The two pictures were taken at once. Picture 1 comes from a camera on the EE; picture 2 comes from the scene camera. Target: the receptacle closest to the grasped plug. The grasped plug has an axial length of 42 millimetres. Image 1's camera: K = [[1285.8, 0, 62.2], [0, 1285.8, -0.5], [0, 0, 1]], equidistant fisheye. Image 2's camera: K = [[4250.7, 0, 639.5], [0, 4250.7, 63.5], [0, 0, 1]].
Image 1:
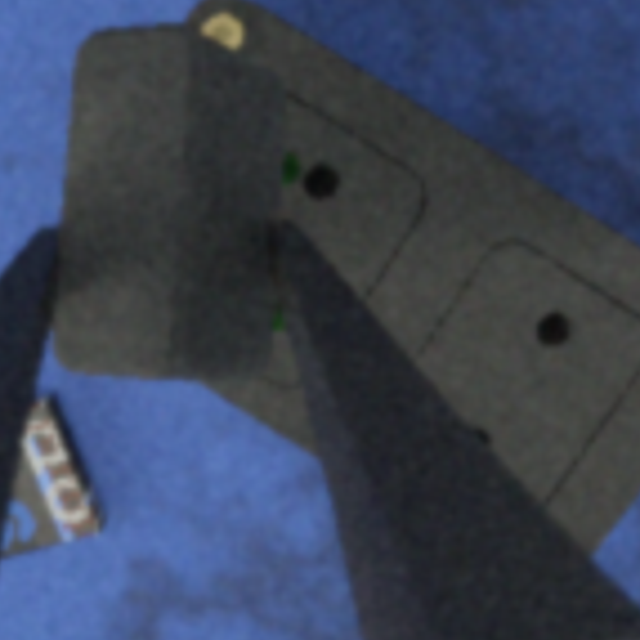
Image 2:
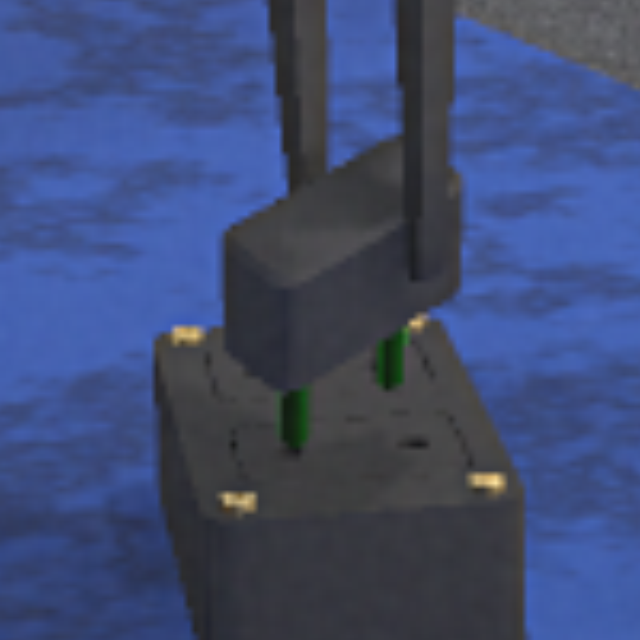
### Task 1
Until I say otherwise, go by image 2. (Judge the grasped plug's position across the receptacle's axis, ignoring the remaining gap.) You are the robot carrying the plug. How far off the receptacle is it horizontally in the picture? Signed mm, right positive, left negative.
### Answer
-1.0 mm

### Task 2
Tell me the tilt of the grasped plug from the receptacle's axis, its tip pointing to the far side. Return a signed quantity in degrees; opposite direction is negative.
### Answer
25

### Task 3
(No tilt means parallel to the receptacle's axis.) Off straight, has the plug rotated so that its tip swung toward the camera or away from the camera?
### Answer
Away from the camera

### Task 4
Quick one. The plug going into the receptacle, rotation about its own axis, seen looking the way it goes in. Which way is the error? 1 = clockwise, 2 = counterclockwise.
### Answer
2

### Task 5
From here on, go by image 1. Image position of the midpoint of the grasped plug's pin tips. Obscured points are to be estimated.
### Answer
x=283, y=241

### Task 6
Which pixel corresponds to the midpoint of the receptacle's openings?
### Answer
x=282, y=241

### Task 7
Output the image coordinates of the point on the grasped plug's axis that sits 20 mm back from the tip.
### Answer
x=216, y=223

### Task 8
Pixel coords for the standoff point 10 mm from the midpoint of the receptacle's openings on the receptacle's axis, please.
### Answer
x=277, y=253

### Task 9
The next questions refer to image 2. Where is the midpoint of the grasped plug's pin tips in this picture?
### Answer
x=342, y=410

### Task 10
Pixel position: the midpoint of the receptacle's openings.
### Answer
x=350, y=448

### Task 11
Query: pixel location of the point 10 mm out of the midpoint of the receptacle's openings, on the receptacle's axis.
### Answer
x=348, y=385

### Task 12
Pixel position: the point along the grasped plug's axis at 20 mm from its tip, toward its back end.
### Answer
x=343, y=313

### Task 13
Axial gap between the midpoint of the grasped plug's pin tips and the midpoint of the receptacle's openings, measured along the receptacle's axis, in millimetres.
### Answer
6.2 mm

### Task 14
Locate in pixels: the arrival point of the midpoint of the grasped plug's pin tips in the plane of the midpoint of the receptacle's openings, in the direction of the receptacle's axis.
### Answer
x=343, y=448

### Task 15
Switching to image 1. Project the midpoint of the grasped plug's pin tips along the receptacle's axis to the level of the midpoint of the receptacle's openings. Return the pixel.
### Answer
x=286, y=234

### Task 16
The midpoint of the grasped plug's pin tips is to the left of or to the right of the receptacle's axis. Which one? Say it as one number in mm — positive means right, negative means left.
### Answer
0.5
